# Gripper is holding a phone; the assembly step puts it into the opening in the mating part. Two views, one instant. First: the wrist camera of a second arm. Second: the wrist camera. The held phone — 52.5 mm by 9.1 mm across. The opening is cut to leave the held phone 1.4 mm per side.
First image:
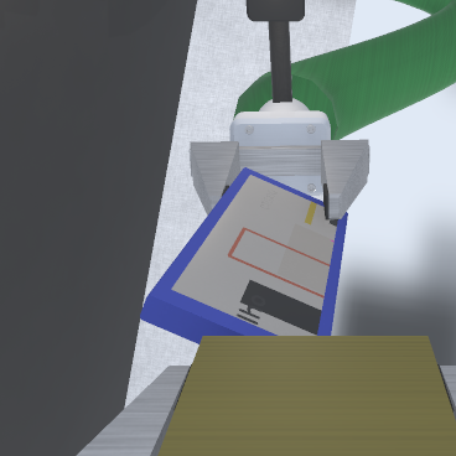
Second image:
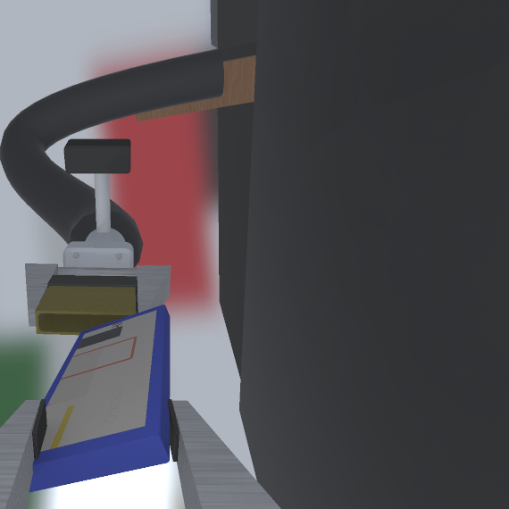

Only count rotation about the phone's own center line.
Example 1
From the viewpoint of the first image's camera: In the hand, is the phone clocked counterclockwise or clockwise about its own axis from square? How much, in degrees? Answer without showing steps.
23 deg clockwise
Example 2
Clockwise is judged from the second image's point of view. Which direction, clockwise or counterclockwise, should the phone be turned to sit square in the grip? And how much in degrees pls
23 deg clockwise
